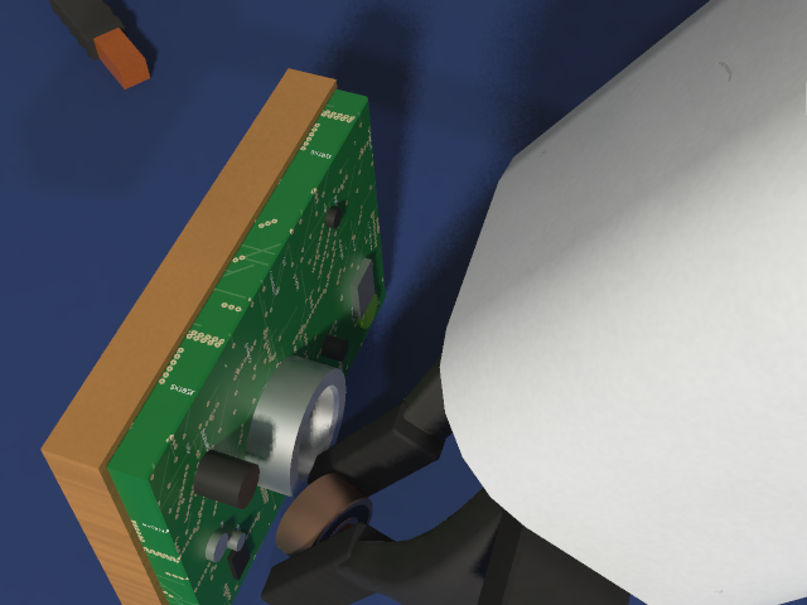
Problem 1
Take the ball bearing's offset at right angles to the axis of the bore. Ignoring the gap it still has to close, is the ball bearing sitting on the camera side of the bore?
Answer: Yes
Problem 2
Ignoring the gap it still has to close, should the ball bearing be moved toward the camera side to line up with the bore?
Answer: No
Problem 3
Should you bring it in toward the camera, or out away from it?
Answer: Out away from it
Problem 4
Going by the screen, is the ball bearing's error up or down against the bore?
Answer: The error is down on the screen.
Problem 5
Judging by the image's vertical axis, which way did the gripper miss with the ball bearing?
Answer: Down
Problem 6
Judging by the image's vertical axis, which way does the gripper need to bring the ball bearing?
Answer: Up
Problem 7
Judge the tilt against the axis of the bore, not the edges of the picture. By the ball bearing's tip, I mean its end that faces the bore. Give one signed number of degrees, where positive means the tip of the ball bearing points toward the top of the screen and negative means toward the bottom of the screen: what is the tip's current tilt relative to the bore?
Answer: 20
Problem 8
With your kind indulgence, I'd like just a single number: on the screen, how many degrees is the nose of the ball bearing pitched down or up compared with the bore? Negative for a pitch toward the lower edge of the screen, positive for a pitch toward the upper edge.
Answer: +20°
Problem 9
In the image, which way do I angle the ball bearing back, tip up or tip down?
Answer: Tip down
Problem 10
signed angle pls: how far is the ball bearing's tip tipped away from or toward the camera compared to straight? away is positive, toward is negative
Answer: +10°
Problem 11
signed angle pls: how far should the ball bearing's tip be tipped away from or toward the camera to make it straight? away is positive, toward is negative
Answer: -10°
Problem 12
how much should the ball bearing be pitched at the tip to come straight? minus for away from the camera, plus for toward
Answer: +10°
